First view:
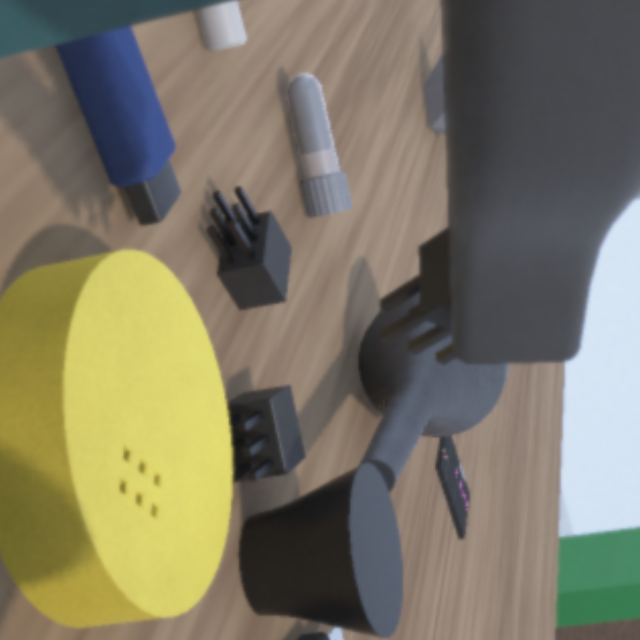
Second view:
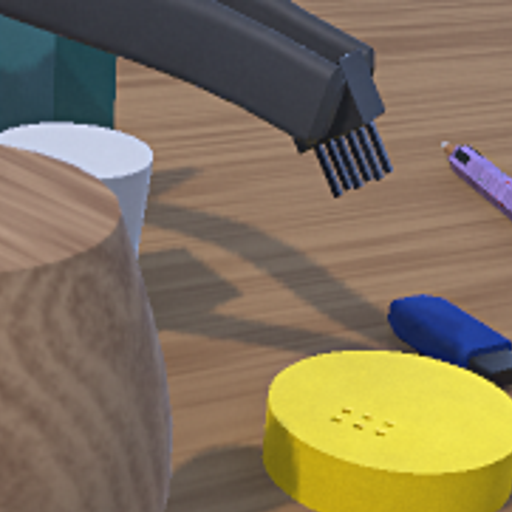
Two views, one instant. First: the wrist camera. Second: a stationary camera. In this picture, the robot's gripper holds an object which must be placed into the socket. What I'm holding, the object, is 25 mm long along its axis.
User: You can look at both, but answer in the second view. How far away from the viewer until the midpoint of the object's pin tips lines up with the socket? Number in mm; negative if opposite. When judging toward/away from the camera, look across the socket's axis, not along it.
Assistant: -14.3
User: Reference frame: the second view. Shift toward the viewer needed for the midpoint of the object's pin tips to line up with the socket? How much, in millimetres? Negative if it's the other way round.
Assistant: 14.3
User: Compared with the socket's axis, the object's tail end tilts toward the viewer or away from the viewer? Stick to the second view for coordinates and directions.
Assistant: Away
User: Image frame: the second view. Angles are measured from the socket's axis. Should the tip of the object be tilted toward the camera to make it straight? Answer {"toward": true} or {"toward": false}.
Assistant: {"toward": false}
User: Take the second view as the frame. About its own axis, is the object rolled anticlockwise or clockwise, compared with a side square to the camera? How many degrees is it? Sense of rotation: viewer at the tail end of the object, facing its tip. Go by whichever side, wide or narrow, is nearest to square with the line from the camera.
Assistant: Clockwise, 27.5 degrees
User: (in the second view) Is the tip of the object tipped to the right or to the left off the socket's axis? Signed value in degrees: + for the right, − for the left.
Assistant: 31.7
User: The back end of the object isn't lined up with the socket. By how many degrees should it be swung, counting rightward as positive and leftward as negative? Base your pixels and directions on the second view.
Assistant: +31.7°
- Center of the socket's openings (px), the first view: [141, 482]
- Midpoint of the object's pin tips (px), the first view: [412, 332]
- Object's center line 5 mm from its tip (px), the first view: [435, 318]
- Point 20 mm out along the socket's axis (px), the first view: [263, 463]
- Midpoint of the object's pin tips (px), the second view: [364, 184]
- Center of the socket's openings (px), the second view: [362, 421]
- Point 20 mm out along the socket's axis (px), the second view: [375, 337]
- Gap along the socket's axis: 46.8 mm
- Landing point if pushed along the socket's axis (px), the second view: [335, 387]
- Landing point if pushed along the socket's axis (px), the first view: [113, 384]
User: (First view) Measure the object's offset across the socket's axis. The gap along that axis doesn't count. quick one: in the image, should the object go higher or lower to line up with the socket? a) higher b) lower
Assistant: b
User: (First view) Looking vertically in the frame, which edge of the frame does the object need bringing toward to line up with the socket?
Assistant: The bottom edge
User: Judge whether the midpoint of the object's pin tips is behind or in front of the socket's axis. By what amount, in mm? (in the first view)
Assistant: In front, 5.1 mm
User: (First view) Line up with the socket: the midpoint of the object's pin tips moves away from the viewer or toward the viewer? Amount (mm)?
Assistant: Away, 5.1 mm
